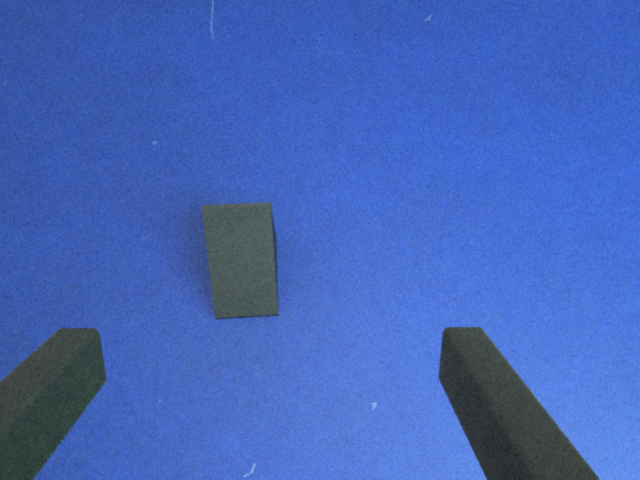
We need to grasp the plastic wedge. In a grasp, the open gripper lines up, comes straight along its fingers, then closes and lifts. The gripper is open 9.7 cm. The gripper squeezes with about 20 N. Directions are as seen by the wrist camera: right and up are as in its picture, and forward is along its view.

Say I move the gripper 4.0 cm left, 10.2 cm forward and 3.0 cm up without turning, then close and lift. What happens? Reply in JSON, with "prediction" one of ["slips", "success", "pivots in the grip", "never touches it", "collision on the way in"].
{"prediction": "success"}
